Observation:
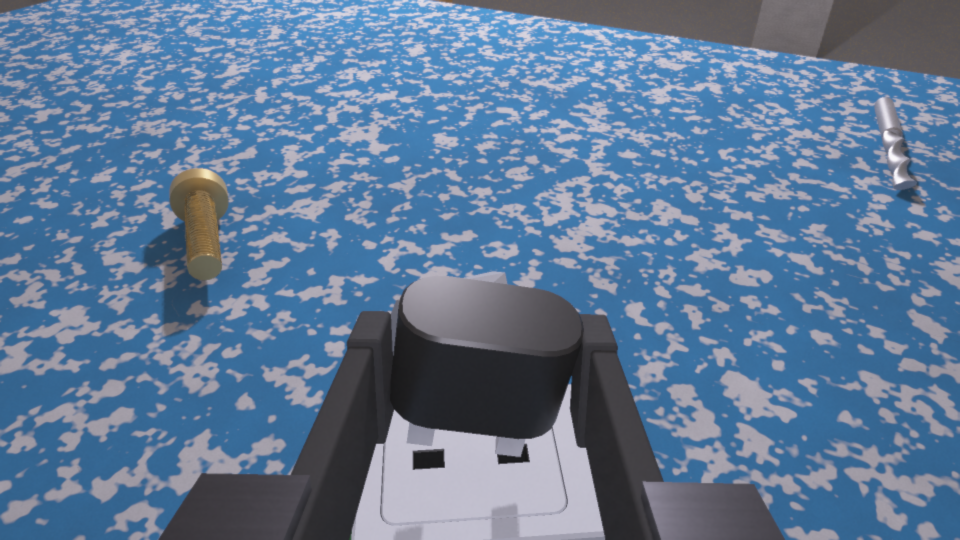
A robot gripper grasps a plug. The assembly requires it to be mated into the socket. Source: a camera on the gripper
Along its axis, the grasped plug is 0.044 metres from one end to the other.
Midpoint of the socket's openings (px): (470, 456)
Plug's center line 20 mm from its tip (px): (475, 389)
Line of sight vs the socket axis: 37.2 degrees
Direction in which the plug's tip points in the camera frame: [-0.15, 0.80, 0.58]
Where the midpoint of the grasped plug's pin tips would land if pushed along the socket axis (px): (464, 466)

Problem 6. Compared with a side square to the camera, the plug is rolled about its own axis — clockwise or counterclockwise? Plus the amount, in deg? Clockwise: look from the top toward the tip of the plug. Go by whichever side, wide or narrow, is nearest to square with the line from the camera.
7.5 degrees counterclockwise

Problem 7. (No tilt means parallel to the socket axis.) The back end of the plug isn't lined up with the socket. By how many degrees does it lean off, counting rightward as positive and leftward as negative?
+9.0°

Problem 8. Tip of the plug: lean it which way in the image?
Right

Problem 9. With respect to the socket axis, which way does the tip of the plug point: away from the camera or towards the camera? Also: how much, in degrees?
0.4 degrees towards

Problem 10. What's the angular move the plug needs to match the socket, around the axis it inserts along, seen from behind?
5.7 degrees counterclockwise

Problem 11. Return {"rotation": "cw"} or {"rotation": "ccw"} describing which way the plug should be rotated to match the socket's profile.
{"rotation": "ccw"}

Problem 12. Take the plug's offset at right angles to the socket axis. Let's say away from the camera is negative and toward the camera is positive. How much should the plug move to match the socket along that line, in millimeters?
-3.2 mm

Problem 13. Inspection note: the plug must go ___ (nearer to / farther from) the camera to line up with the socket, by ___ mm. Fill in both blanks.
Farther from, 3.2 mm

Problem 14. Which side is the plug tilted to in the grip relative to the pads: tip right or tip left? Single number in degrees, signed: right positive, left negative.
-8.9
